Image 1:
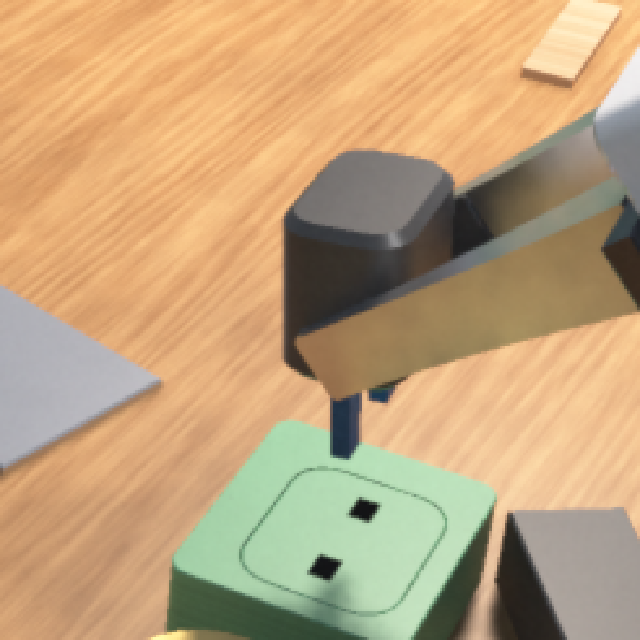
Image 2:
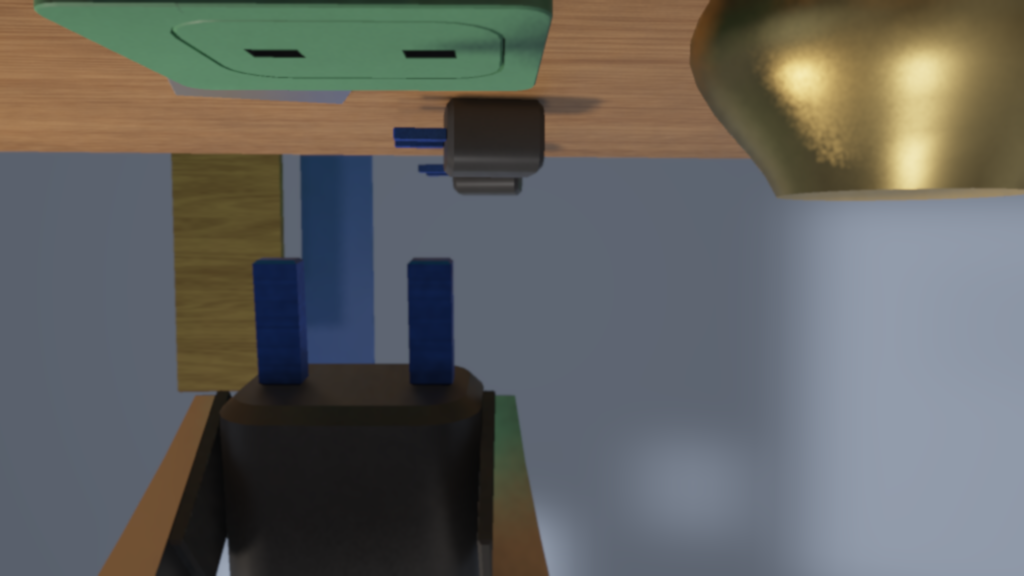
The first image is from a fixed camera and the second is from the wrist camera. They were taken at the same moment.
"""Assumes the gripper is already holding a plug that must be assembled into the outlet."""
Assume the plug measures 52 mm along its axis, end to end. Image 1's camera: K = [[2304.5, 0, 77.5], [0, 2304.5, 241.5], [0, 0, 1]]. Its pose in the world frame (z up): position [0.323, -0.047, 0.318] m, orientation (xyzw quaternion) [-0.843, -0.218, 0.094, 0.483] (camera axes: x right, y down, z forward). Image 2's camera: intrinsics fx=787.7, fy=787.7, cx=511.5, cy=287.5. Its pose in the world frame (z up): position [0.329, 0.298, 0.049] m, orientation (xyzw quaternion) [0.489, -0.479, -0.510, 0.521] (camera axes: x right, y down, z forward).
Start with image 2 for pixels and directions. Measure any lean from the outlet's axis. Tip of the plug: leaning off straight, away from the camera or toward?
Toward
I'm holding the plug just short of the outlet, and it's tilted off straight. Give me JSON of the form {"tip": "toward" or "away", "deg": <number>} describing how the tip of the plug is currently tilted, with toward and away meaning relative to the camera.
{"tip": "toward", "deg": 6}
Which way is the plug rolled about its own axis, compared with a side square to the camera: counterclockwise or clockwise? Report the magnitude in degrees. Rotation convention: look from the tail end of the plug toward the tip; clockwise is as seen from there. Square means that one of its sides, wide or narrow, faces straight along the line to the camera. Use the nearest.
Counterclockwise, 11°
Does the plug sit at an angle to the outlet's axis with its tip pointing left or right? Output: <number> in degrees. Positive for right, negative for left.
-1
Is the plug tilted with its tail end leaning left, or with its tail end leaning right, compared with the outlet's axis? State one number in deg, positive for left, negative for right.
-1
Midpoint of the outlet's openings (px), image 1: [344, 538]
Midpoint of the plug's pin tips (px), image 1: [364, 423]
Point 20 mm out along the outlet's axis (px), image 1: [356, 460]
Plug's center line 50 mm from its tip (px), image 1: [369, 201]
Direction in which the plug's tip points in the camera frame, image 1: [0.04, 0.88, 0.48]
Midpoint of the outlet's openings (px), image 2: [352, 54]
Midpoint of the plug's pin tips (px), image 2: [354, 258]
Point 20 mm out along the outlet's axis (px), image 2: [354, 194]
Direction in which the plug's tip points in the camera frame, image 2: [0.00, -0.99, -0.17]
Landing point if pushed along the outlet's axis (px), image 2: [351, 53]
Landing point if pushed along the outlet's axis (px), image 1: [347, 538]
